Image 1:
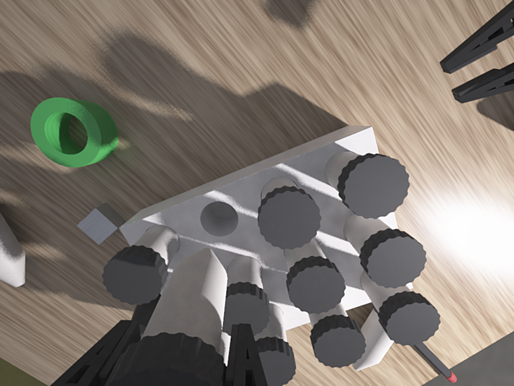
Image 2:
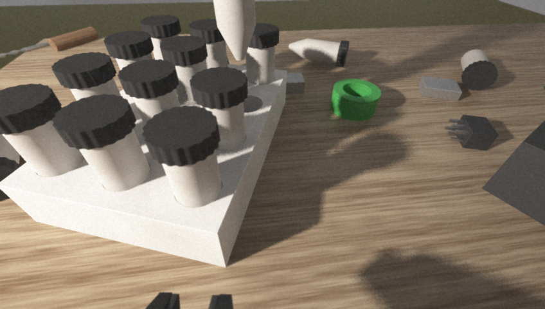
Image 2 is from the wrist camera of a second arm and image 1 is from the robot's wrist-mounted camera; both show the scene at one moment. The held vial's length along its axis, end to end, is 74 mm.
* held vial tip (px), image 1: x=206, y=252
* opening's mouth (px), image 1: x=219, y=219
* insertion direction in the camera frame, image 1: [-0.02, -0.29, 0.96]
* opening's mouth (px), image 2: x=246, y=103
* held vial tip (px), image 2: x=240, y=58
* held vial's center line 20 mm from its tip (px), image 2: x=237, y=28
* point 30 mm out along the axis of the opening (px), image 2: x=244, y=66
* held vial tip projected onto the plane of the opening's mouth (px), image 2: x=243, y=99
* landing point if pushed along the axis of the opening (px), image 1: x=215, y=226

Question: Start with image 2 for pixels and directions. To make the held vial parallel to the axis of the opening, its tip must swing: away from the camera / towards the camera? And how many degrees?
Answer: 1° towards

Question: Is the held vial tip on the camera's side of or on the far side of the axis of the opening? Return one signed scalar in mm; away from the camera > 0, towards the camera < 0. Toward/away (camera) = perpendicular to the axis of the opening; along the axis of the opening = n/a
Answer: 5.5

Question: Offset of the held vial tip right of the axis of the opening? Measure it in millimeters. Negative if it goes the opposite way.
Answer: -2.4

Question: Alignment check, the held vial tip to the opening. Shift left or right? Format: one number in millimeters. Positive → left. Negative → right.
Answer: -2.4
